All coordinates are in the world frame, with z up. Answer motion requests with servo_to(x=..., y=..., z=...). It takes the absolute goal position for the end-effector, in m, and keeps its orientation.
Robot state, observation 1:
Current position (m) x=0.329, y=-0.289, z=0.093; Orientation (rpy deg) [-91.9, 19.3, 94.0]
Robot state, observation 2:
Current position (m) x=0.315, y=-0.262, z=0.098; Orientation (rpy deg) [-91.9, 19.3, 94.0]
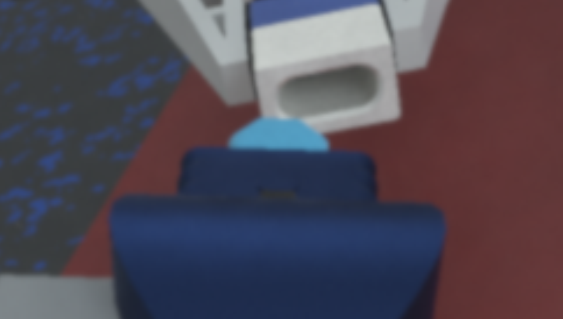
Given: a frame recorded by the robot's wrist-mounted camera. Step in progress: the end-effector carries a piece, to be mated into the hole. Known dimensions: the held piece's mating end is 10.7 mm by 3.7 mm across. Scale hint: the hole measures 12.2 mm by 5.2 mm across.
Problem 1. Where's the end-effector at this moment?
x=0.315, y=-0.262, z=0.098
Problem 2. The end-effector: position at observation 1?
x=0.329, y=-0.289, z=0.093
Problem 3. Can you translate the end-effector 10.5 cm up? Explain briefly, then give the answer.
Now at x=0.315, y=-0.262, z=0.098
Move by x=0.000, y=0.000, z=0.105
x: 0.315 + 0.000 = 0.315
y: -0.262 + 0.000 = -0.262
z: 0.098 + 0.105 = 0.203
So: servo_to(x=0.315, y=-0.262, z=0.203)
